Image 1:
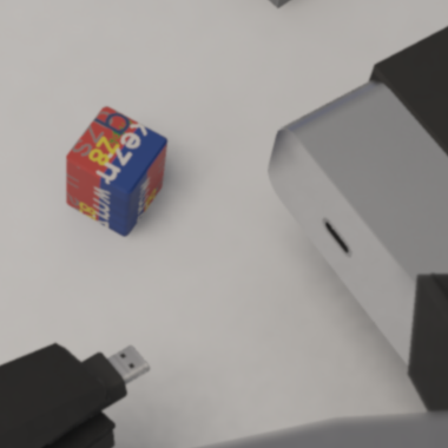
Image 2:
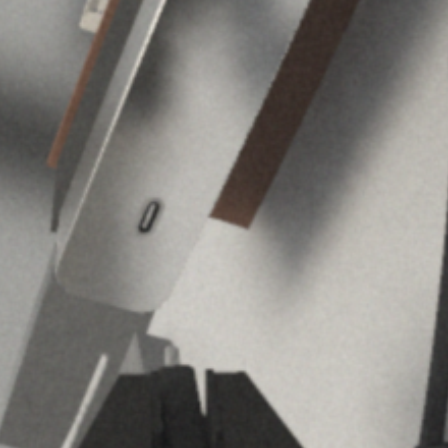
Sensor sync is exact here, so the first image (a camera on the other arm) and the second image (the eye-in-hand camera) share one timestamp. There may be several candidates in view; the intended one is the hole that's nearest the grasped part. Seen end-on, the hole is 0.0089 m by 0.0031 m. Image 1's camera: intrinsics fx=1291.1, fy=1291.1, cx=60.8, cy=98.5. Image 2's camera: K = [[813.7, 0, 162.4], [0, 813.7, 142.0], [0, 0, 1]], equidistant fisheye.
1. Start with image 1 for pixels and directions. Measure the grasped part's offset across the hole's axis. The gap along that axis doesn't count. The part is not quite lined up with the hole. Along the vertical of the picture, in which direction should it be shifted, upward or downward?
Upward
